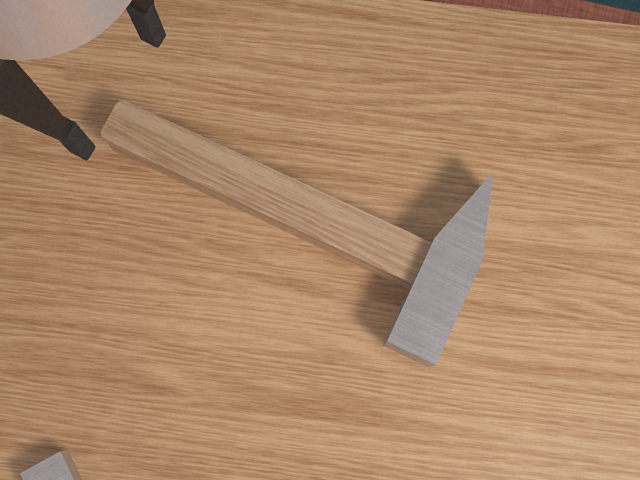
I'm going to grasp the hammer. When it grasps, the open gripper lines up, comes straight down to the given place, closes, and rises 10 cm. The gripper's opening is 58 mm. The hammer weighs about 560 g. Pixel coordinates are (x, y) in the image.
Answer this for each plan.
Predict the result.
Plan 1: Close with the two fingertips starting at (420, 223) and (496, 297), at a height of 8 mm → It's held firmly, and lifts cleanly.
